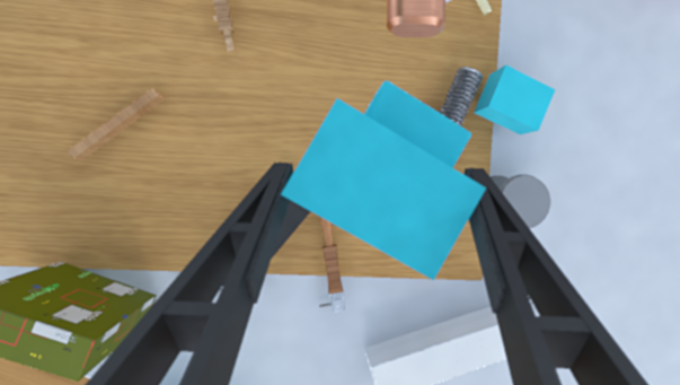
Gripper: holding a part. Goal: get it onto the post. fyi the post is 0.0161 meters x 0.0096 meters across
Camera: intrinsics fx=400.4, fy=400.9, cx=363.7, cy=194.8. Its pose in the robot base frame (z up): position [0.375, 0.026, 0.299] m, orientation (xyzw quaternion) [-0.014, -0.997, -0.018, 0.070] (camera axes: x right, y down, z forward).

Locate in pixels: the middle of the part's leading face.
(420, 113)
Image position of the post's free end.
(415, 30)
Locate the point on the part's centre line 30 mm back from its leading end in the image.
(365, 209)
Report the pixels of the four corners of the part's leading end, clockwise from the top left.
(385, 78), (473, 133), (448, 141), (374, 95)
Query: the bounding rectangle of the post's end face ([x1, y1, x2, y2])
[391, 23, 439, 37]
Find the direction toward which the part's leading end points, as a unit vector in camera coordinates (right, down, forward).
[0.50, -0.87, 0.02]
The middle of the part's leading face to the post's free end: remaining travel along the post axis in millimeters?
23 mm
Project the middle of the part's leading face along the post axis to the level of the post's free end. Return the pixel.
(421, 32)
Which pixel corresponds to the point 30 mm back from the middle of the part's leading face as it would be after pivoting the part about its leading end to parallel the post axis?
(418, 224)
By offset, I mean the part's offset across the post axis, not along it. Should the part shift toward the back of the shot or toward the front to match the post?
Toward the front
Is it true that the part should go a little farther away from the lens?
No
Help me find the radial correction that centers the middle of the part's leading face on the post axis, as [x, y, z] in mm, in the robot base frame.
[2.0, -0.3, 0.5]
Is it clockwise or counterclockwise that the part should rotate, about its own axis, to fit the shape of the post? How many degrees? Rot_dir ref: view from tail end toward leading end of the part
counterclockwise, 11 degrees
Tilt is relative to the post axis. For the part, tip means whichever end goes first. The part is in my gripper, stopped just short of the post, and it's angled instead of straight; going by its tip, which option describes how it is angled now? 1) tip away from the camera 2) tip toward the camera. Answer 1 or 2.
2
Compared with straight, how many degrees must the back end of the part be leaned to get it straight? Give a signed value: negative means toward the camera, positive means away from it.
-2°
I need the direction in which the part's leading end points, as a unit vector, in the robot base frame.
[-0.52, -0.85, 0.02]
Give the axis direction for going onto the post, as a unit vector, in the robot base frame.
[-0.08, -0.98, -0.16]
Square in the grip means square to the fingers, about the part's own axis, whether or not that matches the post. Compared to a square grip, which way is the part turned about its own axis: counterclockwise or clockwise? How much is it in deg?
clockwise, 9 degrees
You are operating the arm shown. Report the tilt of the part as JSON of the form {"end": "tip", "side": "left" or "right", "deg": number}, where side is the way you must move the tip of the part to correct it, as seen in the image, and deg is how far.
{"end": "tip", "side": "left", "deg": 28}
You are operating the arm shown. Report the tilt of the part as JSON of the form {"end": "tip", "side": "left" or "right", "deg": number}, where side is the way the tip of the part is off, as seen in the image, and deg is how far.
{"end": "tip", "side": "right", "deg": 28}
